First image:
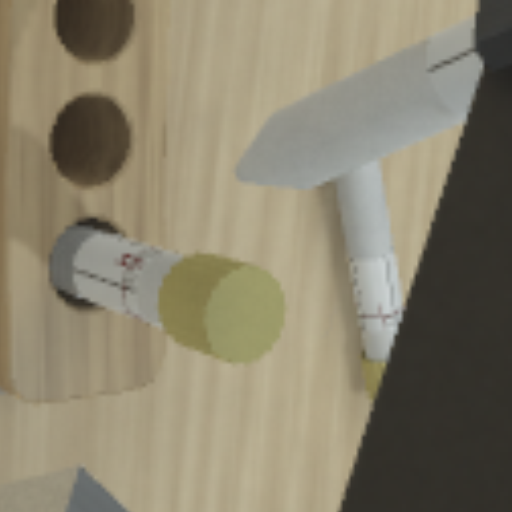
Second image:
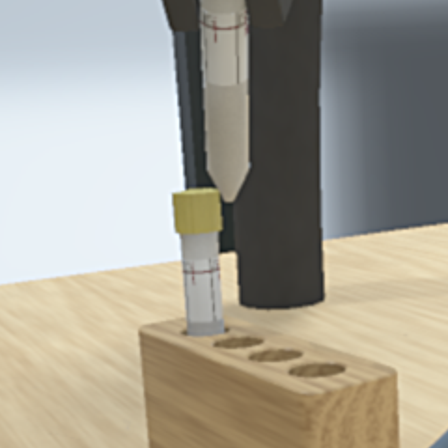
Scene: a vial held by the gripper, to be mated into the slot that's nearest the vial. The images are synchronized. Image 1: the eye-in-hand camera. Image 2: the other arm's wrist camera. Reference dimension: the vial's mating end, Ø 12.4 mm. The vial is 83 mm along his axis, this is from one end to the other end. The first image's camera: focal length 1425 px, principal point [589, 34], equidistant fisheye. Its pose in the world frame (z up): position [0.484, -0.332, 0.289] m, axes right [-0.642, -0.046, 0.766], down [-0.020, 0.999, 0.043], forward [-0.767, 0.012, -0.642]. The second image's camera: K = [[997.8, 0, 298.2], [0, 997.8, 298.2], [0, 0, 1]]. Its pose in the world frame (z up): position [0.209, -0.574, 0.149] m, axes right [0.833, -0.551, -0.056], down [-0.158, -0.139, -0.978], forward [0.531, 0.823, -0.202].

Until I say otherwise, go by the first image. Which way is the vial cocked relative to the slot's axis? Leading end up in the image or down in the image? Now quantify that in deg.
26° down
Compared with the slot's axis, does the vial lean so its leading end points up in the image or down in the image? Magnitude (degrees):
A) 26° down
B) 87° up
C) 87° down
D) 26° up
A
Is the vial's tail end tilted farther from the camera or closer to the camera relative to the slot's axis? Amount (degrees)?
7° farther
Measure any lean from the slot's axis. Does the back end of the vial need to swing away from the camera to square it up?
No
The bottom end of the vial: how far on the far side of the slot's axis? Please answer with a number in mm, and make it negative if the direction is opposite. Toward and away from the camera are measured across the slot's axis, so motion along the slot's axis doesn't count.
-0.3
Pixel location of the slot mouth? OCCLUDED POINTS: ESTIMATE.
[92, 141]
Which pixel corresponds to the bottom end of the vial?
[241, 173]
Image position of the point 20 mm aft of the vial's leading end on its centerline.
[339, 128]
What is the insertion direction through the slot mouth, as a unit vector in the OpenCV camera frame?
[-0.77, -0.04, 0.64]
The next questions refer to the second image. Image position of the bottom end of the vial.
[229, 199]
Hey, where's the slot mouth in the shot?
[238, 341]
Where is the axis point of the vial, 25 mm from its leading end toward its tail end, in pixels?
[226, 126]
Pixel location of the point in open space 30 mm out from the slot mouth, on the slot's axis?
[231, 247]
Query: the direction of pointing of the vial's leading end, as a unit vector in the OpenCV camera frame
[-0.02, 0.78, 0.62]
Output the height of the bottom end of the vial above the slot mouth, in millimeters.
45.0
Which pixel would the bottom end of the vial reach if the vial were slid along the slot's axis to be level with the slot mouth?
[239, 341]
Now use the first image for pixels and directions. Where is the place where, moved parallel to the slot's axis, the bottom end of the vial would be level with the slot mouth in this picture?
[91, 142]
